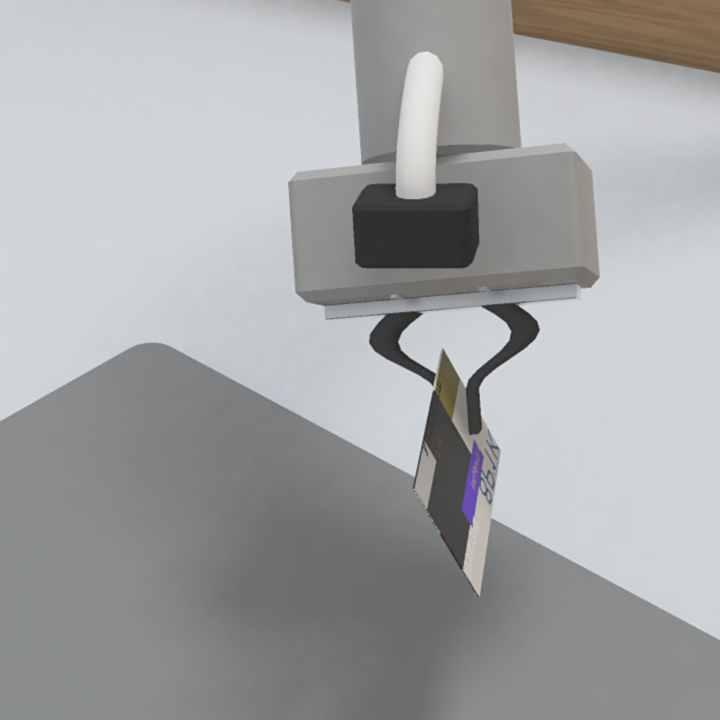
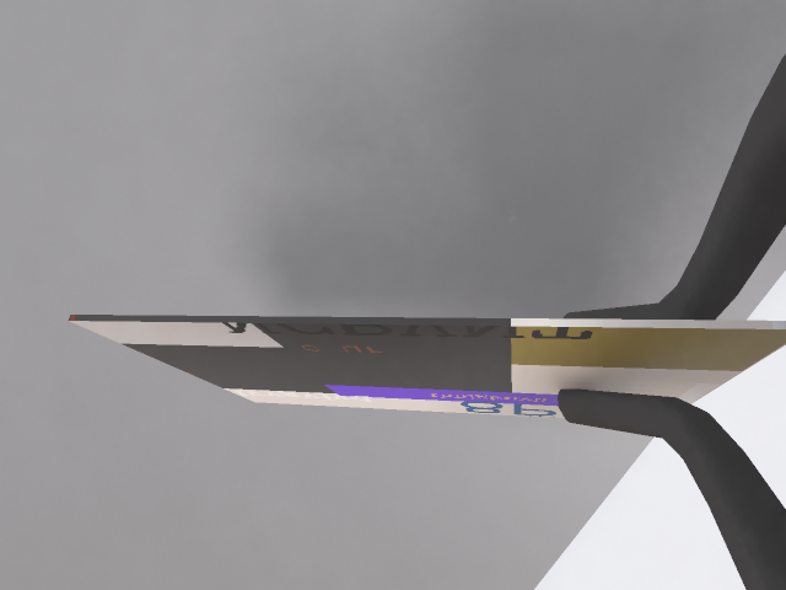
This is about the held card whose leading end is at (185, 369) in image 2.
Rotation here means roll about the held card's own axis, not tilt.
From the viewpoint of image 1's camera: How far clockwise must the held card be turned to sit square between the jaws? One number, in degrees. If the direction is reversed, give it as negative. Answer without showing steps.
15.4
